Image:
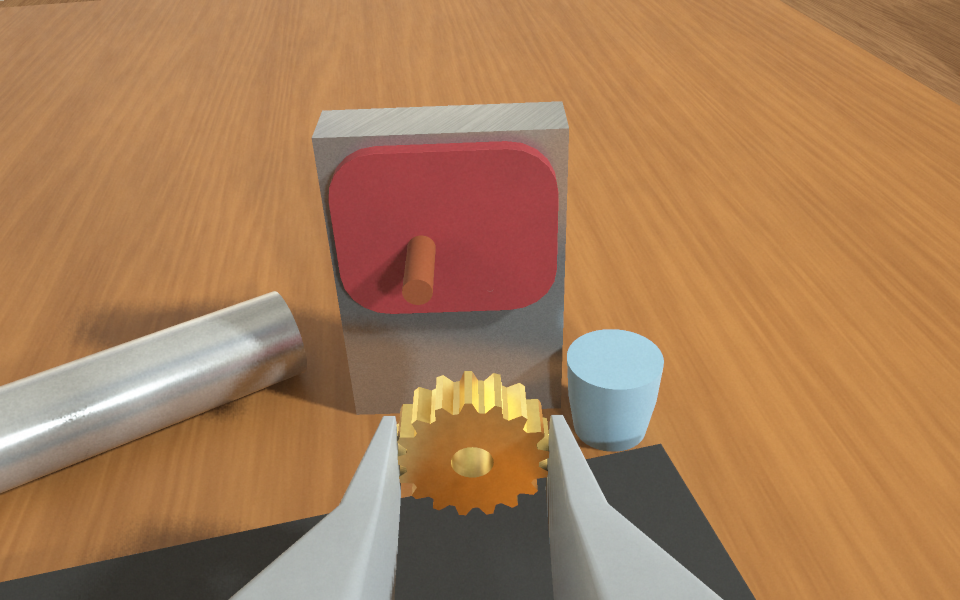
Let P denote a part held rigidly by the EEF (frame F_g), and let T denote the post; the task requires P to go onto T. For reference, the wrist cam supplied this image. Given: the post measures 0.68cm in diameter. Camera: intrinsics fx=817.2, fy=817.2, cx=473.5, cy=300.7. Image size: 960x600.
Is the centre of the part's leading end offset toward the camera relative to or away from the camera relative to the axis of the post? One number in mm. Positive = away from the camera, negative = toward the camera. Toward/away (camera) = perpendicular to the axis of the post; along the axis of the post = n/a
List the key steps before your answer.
Leading end at (472, 428), post at (417, 292)
Gap along the axis ≈ 44.3 mm
Pushed straight on, it lands at (471, 288)
Its miss has a component of 6.0 px toward the camera
Scale that way ≈ 3.74 px/mm
Offset = 6.0 / 3.74 = 1.6 mm
So: -1.6
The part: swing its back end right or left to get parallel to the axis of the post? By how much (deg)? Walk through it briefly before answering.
Leading end at (472, 428)
10 mm back along its center line: (472, 470)
If it were straight, that would be at (472, 470)
The difference has a component of 0.0 px right
At about 5.99 px/mm, that's 0.0 / 5.99 = 0.0 mm
Its back end leans asin(0.0 / 10) = 0° that way
So: 0 deg
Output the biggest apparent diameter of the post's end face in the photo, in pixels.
31 px
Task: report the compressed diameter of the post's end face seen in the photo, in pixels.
25 px
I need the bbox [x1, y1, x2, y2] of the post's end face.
[402, 279, 432, 304]
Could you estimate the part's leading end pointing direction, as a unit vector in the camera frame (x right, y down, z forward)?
[0.00, -0.57, 0.82]
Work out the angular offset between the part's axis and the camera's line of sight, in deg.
44 deg
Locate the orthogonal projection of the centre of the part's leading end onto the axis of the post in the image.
(404, 432)
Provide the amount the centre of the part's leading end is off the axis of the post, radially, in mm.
12.0 mm
